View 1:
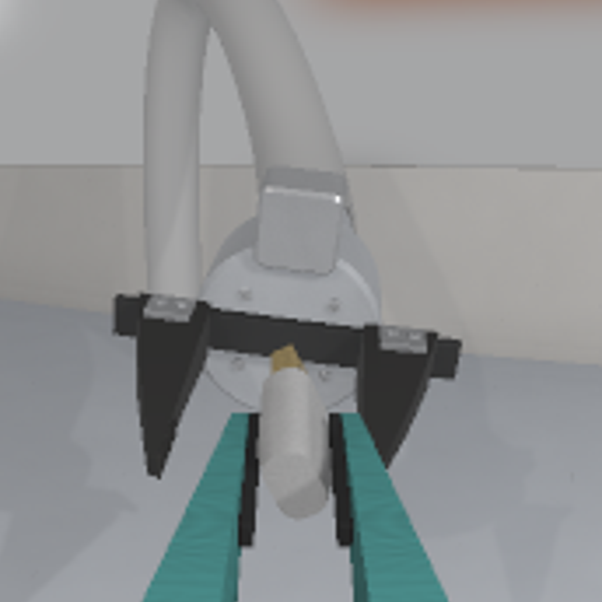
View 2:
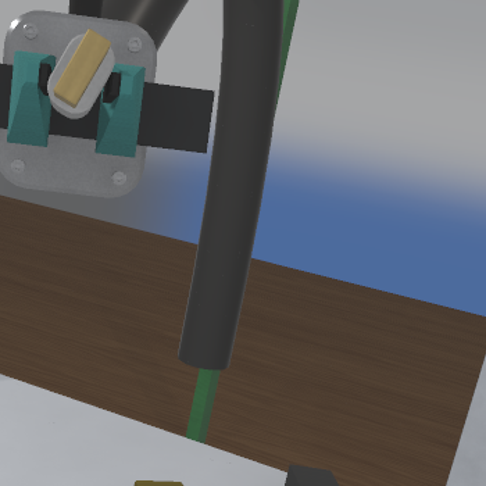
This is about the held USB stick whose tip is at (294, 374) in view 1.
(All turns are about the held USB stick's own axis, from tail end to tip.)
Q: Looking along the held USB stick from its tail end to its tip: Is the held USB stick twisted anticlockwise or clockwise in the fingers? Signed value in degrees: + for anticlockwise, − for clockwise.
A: 25
